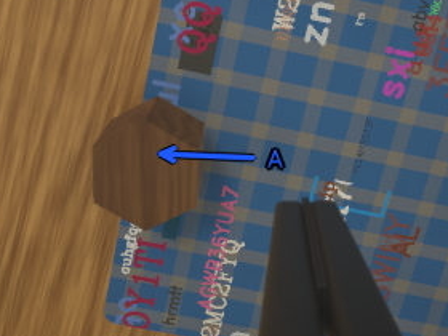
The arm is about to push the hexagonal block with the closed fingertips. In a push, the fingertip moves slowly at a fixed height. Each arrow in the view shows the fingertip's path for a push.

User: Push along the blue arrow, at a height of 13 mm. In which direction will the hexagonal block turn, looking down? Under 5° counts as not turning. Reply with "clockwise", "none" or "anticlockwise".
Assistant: none
